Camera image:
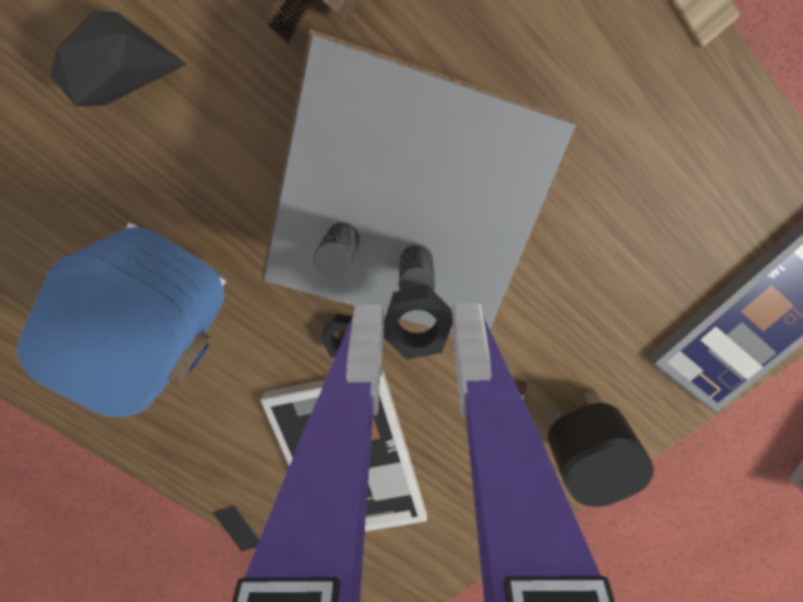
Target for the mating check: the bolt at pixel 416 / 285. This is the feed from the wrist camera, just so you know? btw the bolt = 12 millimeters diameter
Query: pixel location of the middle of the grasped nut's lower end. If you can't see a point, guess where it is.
(417, 315)

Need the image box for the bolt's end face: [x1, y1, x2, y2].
[398, 268, 435, 302]

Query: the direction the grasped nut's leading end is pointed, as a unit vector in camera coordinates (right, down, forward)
[0.00, -0.41, 0.91]

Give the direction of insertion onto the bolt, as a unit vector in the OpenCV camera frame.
[0.01, -0.41, 0.91]

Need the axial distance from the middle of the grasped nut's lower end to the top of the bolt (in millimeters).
0

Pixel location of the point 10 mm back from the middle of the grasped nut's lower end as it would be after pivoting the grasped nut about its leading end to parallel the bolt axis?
(417, 329)

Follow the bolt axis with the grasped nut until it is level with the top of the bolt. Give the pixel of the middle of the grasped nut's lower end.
(417, 314)

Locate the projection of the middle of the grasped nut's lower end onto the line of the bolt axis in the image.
(416, 285)

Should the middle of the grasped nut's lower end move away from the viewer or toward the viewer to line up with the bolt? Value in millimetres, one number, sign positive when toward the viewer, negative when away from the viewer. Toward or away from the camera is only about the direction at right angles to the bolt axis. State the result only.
10

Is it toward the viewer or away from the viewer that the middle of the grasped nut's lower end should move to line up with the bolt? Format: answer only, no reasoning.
toward

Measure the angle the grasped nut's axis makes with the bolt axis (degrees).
0.2
